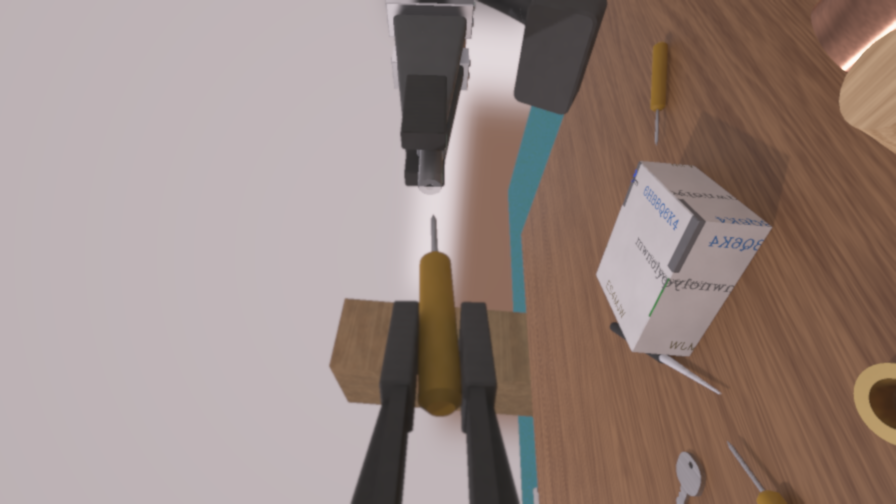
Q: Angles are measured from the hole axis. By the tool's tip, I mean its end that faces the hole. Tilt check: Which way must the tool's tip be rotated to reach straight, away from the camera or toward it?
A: The tip must be rotated 19° toward the camera.

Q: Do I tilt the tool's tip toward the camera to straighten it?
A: Yes.

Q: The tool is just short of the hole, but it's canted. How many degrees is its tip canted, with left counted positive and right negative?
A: +2°

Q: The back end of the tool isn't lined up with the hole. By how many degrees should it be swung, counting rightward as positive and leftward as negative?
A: -2°

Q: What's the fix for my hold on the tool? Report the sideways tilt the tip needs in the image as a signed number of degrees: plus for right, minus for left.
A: 2°

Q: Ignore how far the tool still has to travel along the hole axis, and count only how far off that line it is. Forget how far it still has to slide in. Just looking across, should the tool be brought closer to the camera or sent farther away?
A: farther away

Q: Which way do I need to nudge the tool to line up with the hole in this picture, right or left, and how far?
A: Left, 1.8 mm

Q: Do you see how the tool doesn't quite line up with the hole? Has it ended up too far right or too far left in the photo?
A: It's ended up too far right.
